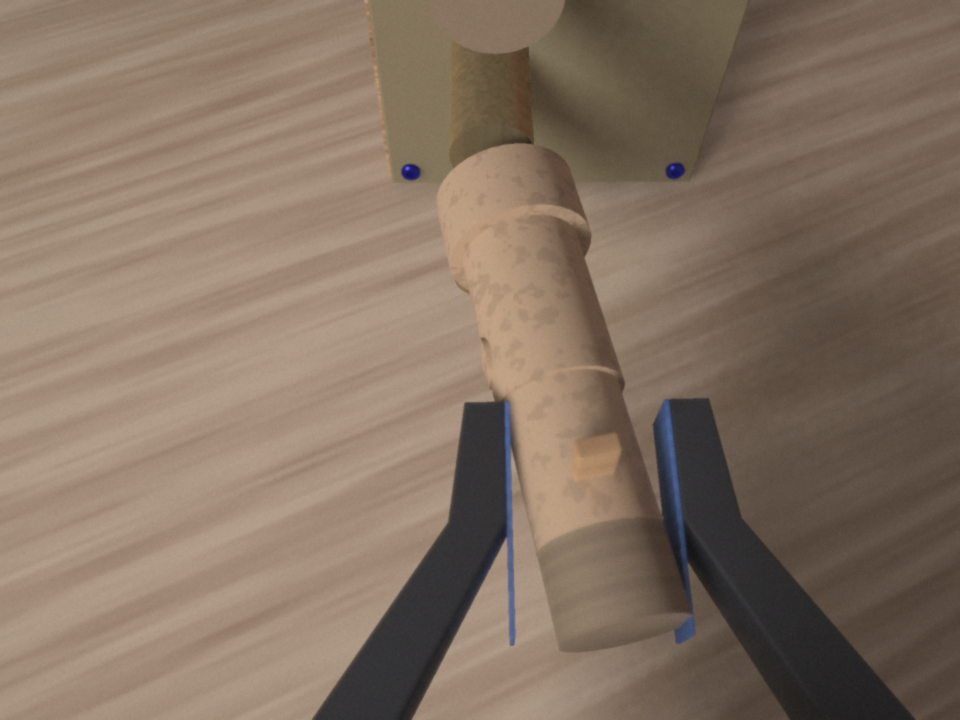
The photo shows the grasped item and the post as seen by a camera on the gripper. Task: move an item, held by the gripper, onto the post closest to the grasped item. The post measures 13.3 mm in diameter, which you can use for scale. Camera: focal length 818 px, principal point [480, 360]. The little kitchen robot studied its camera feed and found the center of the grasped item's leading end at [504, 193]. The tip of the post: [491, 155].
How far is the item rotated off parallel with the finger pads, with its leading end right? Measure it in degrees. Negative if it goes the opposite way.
-11
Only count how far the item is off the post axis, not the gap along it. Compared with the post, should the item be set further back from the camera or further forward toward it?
Further forward
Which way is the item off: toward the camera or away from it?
Away from the camera, 4.5 mm.
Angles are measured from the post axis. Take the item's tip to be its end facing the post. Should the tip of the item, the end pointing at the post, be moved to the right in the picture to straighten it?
Yes
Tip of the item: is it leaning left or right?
Left.
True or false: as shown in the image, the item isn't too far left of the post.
True
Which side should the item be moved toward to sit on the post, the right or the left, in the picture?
left
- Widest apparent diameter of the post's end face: 85 px
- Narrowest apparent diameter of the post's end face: 60 px
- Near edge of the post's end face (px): [490, 123]
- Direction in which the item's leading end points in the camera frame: [-0.19, -0.85, 0.49]
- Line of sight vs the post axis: 46°
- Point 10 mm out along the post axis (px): [492, 205]
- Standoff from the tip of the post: 3.8 mm
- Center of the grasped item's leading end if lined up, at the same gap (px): [492, 174]
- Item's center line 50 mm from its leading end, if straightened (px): [512, 494]
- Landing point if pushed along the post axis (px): [503, 175]
